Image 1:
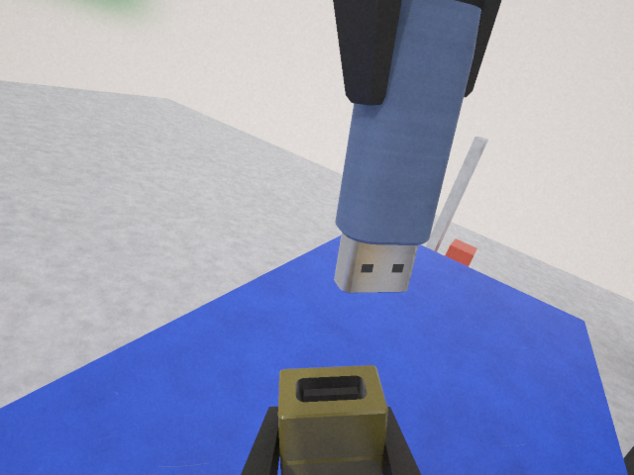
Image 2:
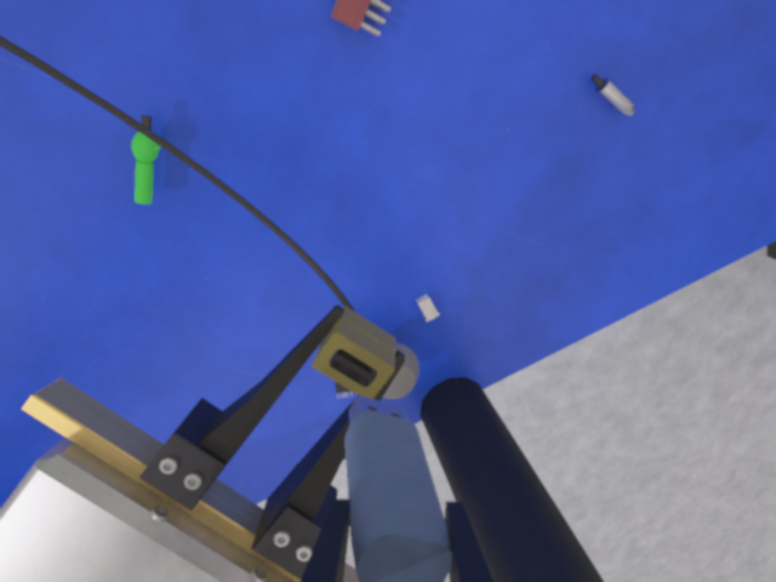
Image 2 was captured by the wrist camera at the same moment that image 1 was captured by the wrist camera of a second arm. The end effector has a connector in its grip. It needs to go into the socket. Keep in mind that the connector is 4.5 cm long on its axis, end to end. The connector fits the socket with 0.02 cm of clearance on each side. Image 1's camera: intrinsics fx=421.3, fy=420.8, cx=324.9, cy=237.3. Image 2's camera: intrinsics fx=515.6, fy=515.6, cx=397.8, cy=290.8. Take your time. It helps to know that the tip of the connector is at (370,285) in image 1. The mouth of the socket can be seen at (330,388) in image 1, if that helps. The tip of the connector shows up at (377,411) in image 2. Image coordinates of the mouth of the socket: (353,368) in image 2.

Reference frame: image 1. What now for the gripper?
Swing the connector's back end 7 degrees left and 4 degrees toward the camera, pivoting on its tip. Twist it 13 degrees clockwise, as seen from its back end. Move the connector 6.6 mm left and 4.0 mm toward the camera. Then slide it straight in.
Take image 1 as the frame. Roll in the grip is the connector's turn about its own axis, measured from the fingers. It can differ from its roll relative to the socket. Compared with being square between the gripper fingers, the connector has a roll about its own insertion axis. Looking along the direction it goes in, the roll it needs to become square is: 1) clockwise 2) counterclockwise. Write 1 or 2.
2
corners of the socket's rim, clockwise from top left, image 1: (295,378), (363,375), (368,398), (295,402)
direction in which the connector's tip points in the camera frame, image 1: [-0.14, 0.93, 0.34]
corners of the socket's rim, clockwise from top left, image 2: (338,346), (379,372), (367,389), (326,364)
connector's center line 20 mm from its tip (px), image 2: (386,464)
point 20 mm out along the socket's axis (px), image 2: (345,404)
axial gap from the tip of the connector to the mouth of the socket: 20.7 mm
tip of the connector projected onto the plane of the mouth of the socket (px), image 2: (380,373)
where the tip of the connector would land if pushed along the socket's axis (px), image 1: (365,375)
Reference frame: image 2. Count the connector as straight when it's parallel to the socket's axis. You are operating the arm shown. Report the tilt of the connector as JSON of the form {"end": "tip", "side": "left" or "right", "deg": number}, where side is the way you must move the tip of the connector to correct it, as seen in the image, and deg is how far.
{"end": "tip", "side": "right", "deg": 8}
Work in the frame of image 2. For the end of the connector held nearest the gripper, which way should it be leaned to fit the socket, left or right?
left
